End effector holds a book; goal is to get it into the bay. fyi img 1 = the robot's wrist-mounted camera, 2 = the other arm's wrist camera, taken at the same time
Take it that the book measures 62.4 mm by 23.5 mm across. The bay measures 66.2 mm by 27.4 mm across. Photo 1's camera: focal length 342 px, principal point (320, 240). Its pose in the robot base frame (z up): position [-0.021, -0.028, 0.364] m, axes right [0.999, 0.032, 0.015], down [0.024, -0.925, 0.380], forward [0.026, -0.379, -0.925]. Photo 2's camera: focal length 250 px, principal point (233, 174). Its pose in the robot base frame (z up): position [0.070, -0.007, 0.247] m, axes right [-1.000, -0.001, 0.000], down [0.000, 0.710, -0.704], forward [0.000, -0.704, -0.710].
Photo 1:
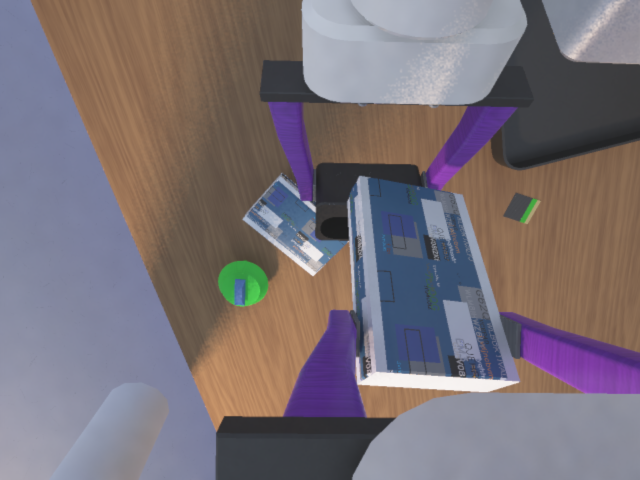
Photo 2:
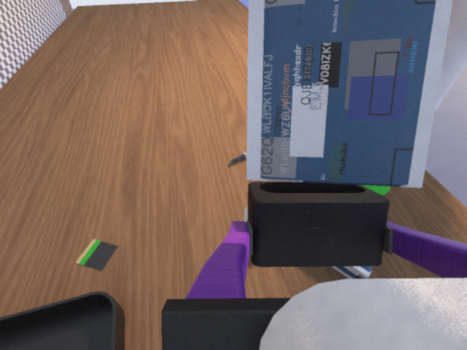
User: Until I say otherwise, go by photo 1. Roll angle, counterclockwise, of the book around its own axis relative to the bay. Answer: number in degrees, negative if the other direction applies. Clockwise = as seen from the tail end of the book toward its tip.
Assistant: -13
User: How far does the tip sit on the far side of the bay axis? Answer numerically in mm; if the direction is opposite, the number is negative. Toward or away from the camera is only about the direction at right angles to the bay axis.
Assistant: -51.6
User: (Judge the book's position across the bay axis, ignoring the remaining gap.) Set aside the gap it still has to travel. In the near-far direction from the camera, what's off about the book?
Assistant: It's too near the camera.
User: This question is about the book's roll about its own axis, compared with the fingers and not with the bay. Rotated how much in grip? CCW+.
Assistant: -13°
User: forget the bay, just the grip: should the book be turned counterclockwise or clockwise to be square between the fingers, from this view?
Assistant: counterclockwise
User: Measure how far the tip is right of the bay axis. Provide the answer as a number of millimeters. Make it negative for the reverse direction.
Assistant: 26.4
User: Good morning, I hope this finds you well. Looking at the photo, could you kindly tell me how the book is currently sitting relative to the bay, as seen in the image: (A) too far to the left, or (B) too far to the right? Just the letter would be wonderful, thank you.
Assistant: B
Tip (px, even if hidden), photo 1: (403, 198)
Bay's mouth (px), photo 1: (365, 228)
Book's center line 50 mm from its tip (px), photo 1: (416, 275)
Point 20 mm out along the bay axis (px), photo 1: (367, 251)
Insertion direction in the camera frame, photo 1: [0.00, -0.82, 0.57]
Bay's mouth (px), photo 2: (310, 187)
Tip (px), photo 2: (325, 177)
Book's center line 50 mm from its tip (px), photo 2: (336, 45)
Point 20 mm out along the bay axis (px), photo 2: (312, 156)
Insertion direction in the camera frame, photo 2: [0.00, 0.98, 0.21]
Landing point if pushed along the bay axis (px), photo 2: (322, 221)
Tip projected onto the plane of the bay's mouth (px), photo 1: (399, 173)
